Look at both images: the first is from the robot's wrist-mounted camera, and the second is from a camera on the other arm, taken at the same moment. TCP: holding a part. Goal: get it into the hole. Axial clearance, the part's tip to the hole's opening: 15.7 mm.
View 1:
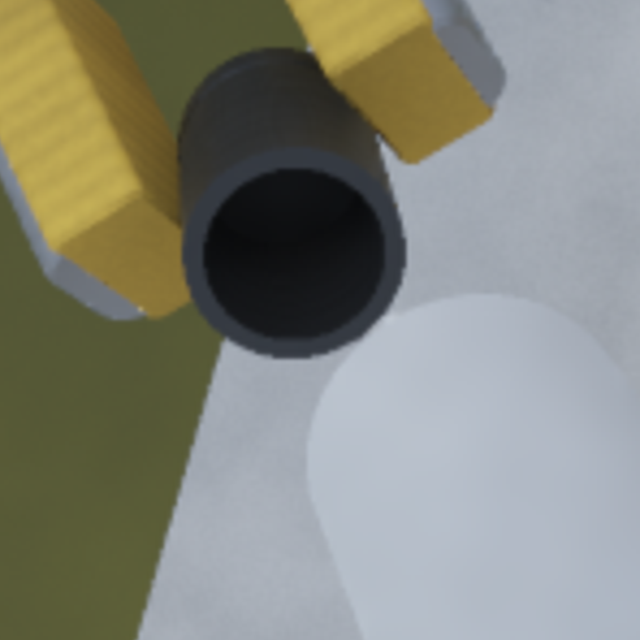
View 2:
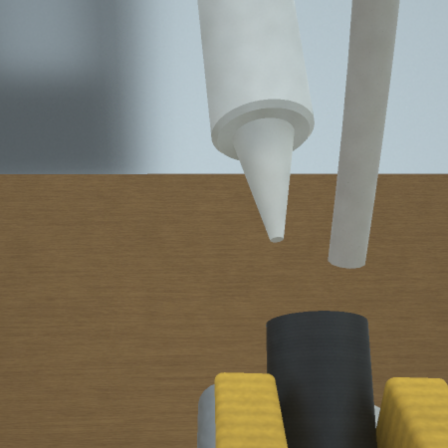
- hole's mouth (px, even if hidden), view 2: (316, 323)
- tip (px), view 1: (400, 325)
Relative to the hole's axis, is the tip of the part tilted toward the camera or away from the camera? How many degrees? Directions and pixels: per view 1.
away, 1 degree
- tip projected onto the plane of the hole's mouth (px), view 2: (279, 327)
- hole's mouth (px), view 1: (294, 255)
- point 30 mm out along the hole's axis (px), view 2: (308, 159)
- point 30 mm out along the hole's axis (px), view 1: (322, 425)
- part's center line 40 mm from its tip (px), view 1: (546, 588)
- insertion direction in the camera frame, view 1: [-0.05, -0.43, 0.90]
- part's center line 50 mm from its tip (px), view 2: (246, 12)
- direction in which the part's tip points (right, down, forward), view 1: [-0.14, -0.40, 0.91]
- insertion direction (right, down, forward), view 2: [-0.01, 0.96, -0.28]
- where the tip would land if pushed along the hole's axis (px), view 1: (380, 244)
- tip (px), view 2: (276, 239)
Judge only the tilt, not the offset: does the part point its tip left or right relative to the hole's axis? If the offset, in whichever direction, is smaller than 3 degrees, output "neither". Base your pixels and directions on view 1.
left
